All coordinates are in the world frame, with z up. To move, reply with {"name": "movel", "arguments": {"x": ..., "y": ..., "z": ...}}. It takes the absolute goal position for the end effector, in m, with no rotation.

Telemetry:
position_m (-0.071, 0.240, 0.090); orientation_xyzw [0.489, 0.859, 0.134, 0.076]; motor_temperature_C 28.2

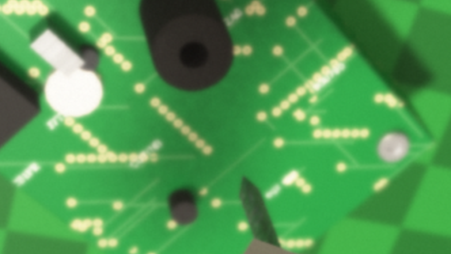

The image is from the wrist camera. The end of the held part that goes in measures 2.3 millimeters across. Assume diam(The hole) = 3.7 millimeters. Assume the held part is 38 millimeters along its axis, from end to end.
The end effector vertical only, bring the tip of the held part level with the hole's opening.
{"name": "movel", "arguments": {"x": -0.071, "y": 0.240, "z": 0.058}}
